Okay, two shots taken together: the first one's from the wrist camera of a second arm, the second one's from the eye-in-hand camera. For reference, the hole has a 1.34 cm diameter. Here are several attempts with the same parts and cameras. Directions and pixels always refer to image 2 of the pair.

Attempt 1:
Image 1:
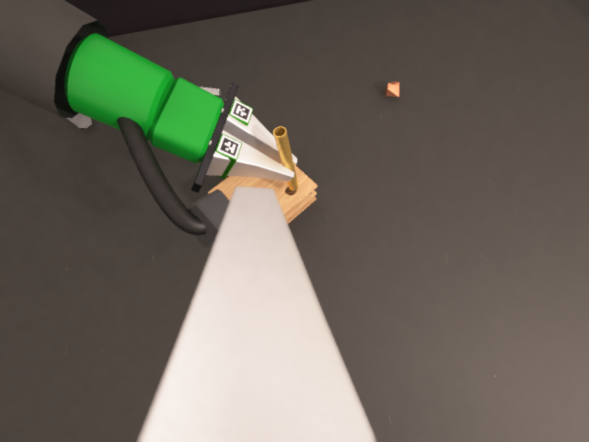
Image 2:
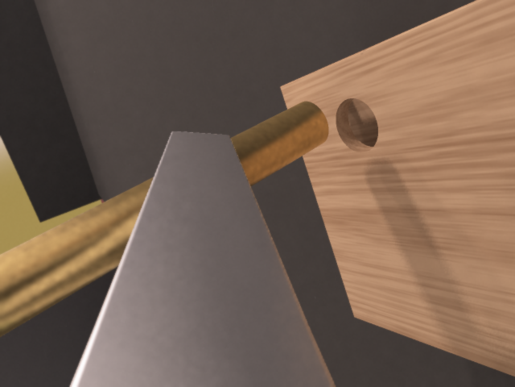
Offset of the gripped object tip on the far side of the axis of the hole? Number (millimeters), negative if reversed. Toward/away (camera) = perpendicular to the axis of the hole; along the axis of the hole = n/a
0.6

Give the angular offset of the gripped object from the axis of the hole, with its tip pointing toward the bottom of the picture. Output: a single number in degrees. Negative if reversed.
-6

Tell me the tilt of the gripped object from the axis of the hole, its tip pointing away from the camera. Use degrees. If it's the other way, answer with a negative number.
2
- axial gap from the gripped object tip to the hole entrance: 11.8 mm

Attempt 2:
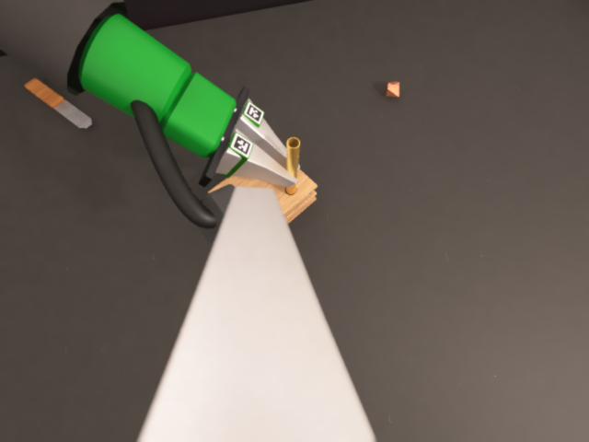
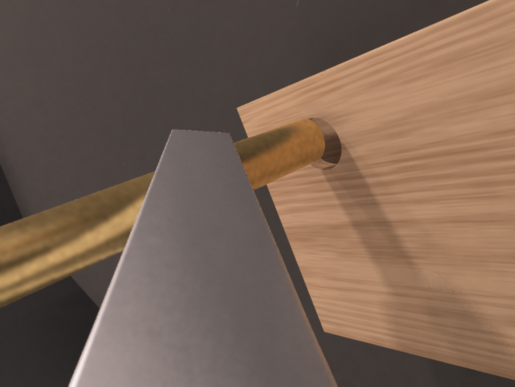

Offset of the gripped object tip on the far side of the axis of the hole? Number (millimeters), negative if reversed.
-1.6

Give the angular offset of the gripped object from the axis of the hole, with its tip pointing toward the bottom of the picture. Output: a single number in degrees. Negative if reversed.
4

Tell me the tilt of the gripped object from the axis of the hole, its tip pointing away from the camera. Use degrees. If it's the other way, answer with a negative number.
-1
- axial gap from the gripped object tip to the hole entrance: 4.5 mm

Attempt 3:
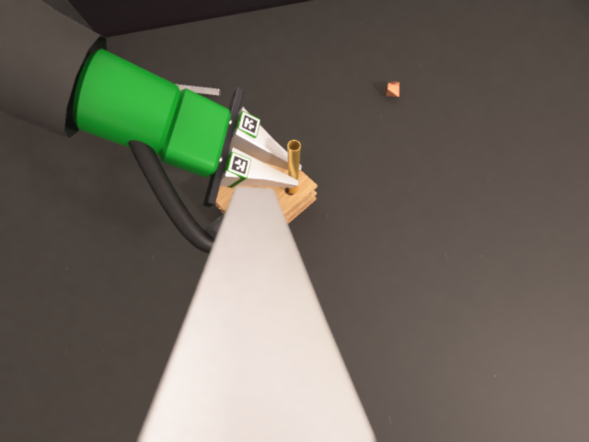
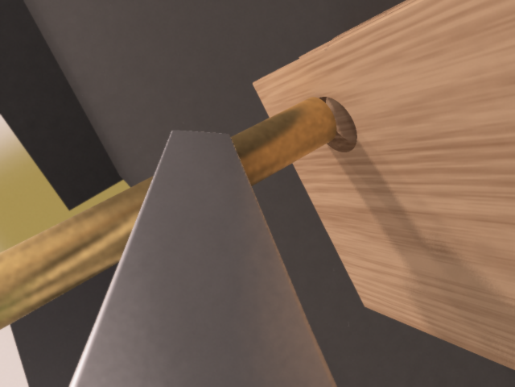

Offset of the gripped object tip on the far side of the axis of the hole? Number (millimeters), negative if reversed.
1.1

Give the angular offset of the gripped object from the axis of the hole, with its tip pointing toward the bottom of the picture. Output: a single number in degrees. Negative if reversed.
4

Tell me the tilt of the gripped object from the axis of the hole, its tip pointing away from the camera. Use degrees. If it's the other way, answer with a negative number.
1
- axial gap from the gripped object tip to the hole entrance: 1.5 mm
